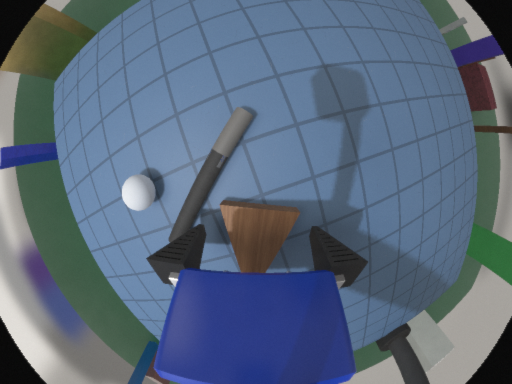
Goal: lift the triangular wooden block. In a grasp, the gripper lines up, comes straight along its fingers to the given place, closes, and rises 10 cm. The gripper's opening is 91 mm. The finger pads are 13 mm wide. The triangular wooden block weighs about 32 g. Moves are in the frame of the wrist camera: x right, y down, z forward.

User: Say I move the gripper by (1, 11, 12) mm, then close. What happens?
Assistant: It's held firmly, and lifts cleanly.
